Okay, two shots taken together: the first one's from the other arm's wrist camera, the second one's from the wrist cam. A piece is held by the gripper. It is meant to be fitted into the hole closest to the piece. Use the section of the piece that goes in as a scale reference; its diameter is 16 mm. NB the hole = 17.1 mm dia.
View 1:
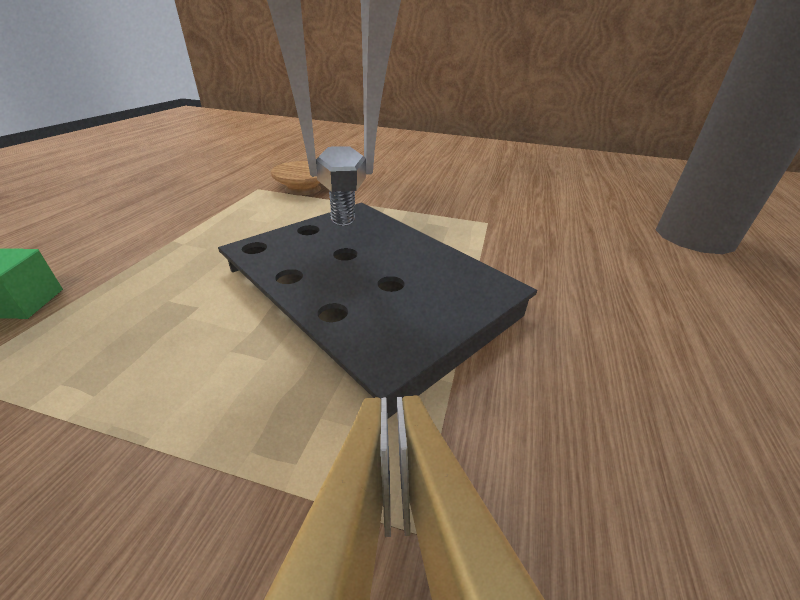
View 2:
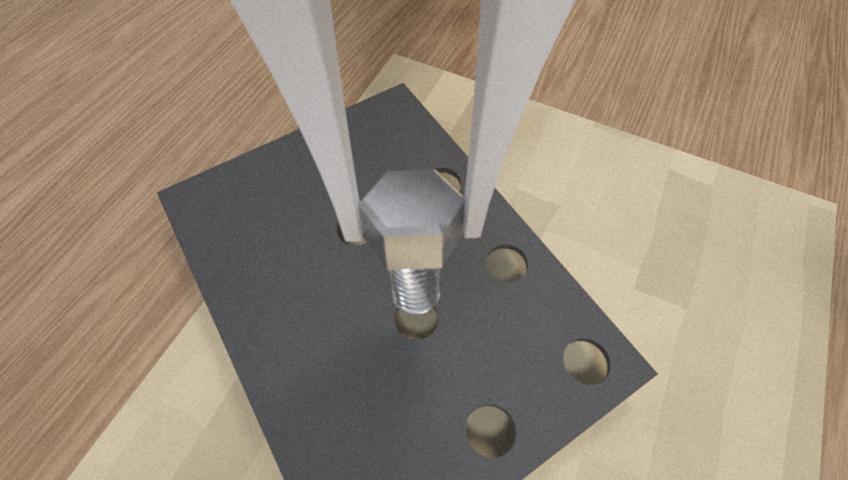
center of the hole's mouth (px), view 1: (345, 254)
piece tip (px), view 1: (342, 218)
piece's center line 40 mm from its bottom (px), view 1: (341, 162)
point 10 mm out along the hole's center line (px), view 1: (344, 241)
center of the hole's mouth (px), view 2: (416, 318)
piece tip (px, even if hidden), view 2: (416, 295)
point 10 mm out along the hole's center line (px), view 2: (416, 308)
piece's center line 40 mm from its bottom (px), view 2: (412, 208)
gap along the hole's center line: 25.9 mm
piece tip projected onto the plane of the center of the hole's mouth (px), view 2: (416, 321)
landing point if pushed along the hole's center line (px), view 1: (345, 253)
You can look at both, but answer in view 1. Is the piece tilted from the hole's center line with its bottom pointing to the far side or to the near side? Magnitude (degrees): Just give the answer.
far side, 13°
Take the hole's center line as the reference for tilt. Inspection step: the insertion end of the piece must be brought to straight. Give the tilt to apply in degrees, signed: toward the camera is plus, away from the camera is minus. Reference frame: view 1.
13°
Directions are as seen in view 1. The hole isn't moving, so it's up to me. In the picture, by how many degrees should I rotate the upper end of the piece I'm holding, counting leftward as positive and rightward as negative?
2°
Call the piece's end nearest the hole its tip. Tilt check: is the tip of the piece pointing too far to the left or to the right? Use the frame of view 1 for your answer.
left
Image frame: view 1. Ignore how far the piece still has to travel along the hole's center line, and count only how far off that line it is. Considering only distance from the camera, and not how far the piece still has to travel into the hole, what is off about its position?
It is too far from the camera
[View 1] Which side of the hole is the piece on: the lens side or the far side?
the far side
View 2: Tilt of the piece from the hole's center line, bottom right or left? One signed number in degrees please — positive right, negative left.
1
